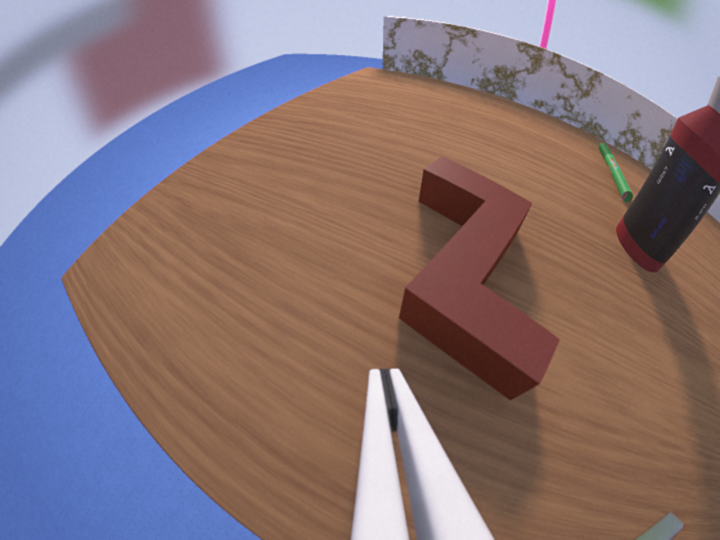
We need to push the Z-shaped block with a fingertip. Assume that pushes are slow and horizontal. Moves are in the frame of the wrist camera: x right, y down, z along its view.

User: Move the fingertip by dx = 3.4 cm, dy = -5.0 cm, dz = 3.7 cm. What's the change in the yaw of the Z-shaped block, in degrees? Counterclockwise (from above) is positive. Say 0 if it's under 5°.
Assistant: -8

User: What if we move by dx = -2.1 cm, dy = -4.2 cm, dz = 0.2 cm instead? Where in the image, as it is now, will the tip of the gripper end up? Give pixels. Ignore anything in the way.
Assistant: (337, 286)

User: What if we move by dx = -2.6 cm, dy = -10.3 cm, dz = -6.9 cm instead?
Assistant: (300, 50)

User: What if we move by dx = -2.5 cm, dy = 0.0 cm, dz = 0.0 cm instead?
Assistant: (328, 378)
